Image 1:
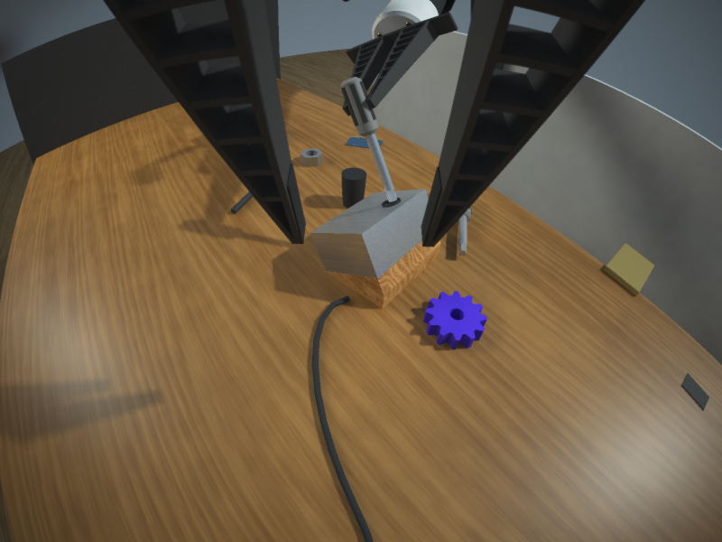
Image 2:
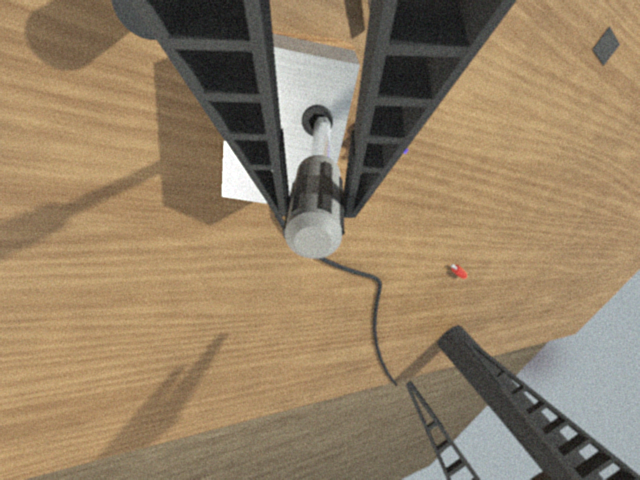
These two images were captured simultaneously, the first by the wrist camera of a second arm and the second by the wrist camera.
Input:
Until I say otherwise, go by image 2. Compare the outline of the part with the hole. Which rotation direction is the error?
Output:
Counterclockwise

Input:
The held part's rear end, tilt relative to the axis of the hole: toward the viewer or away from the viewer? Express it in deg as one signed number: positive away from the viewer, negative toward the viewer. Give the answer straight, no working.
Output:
0

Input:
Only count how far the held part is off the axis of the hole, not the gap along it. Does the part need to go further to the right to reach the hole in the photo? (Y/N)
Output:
N

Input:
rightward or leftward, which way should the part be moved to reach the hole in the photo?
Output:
leftward

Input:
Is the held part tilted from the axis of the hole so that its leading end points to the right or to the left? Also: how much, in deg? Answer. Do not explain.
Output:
1 degree right

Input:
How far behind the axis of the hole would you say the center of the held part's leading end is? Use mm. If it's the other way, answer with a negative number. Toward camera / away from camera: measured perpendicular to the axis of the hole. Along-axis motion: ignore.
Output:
0.6
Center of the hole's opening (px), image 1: (390, 201)
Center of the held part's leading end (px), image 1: (393, 200)
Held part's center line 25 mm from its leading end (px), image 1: (383, 172)
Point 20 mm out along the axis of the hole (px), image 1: (383, 178)
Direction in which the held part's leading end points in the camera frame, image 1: [0.33, 0.86, 0.39]
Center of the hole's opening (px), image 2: (317, 122)
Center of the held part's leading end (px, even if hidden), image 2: (322, 123)
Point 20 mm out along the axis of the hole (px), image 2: (316, 136)
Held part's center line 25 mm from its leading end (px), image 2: (321, 141)
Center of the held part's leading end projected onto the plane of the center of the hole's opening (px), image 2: (322, 123)
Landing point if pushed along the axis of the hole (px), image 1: (393, 201)

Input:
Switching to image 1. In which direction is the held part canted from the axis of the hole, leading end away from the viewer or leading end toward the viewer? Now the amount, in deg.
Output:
1 degree toward
